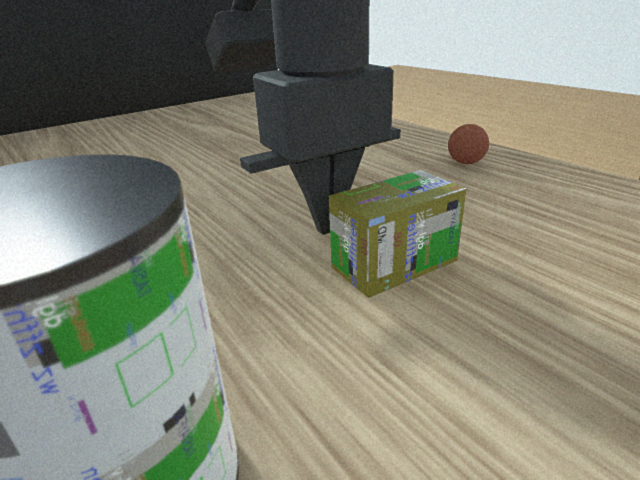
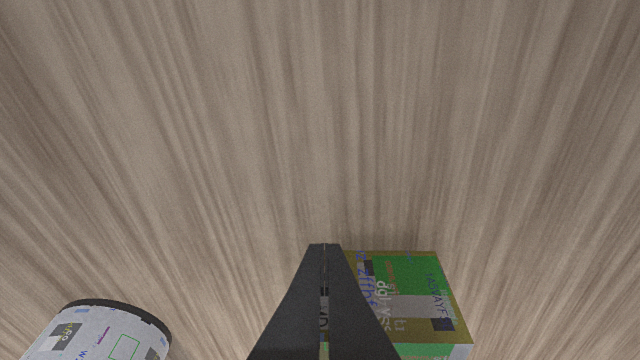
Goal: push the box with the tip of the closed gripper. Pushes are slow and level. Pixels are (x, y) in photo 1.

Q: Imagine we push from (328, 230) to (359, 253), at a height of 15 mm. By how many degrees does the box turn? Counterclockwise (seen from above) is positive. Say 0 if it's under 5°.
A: 21
